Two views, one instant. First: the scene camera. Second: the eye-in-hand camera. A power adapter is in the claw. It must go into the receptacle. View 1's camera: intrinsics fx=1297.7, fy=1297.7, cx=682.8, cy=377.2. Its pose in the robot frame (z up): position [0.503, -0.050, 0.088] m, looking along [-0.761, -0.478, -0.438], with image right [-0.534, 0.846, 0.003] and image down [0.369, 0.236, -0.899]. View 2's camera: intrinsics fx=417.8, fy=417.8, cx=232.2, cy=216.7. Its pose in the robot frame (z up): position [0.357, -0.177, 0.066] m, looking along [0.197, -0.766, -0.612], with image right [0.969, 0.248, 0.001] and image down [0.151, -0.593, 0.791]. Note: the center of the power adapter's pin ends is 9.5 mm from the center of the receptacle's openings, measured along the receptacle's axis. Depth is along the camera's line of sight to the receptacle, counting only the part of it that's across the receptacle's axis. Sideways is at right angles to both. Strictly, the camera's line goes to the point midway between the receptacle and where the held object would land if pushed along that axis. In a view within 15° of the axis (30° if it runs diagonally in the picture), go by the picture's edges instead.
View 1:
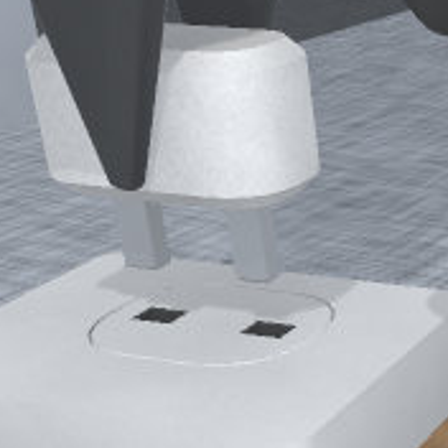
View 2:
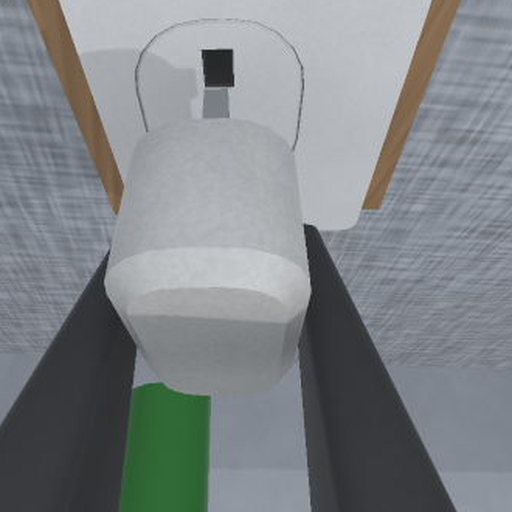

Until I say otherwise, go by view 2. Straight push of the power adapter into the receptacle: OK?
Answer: Yes. It's lined up and straight, so push it straight in.
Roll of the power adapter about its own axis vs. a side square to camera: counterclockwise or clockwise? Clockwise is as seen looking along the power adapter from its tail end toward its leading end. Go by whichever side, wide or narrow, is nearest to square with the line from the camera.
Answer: Counterclockwise
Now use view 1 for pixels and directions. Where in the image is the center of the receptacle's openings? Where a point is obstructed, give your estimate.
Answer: (213, 322)
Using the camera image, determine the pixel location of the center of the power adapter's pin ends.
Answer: (203, 272)
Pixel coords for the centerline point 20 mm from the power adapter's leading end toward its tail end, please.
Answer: (184, 160)
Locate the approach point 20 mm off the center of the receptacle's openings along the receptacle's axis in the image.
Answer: (195, 214)
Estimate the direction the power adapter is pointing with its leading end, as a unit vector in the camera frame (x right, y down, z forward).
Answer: [0.00, 0.90, 0.43]
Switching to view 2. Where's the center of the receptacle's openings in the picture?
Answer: (221, 116)
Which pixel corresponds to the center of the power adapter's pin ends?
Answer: (220, 149)
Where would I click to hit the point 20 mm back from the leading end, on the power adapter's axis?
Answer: (218, 233)
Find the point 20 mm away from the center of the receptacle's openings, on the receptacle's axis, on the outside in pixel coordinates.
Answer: (219, 188)
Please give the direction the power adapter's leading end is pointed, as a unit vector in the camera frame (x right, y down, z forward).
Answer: [0.00, -0.79, 0.61]
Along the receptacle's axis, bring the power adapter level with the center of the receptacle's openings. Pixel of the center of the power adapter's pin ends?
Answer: (221, 118)
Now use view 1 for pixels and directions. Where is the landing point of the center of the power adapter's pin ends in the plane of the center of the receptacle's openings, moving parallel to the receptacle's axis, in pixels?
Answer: (211, 321)
